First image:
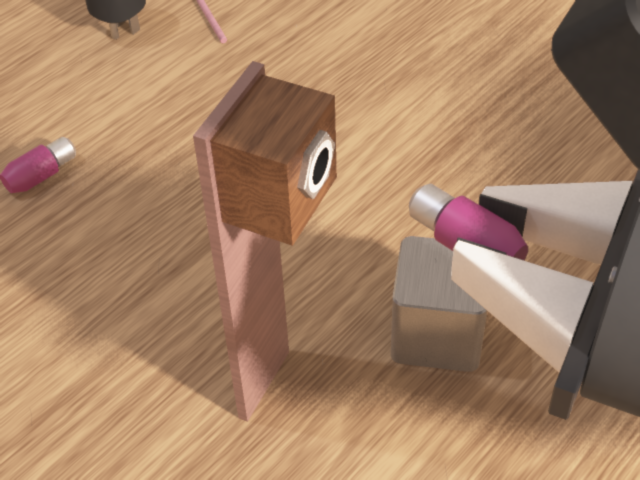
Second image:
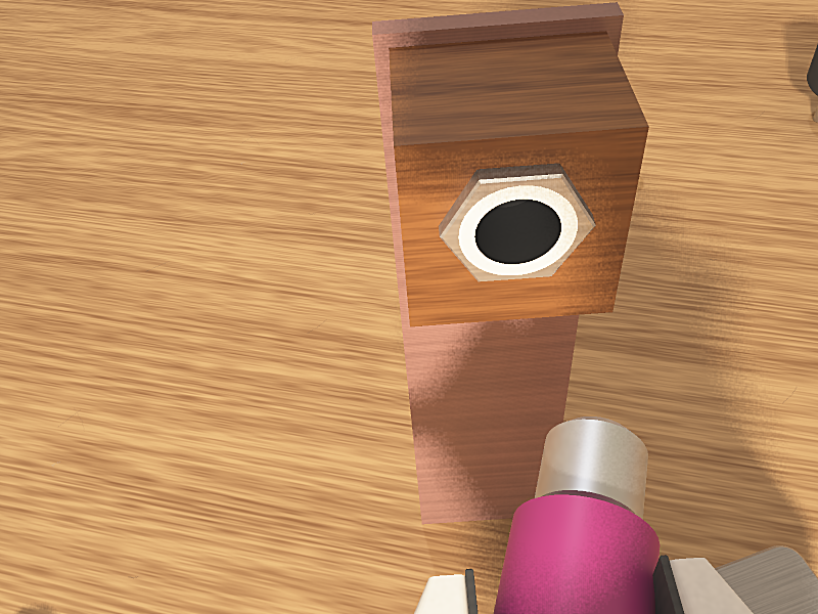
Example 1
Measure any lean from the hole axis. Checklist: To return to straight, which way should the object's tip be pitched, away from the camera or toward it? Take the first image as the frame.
The tip should be pitched 13° toward the camera.
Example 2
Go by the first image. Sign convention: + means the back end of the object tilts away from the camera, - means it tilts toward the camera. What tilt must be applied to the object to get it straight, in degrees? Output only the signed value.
+13
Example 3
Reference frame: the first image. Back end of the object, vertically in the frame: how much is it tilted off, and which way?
13°, down
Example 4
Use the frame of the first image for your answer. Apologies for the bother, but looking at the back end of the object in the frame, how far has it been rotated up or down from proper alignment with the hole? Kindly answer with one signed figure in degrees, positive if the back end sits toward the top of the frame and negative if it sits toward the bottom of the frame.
-13°
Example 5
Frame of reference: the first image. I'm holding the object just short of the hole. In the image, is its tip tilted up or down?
Up
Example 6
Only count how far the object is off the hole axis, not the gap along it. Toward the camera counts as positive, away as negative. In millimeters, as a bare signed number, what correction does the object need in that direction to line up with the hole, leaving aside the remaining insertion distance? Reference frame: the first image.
9.7
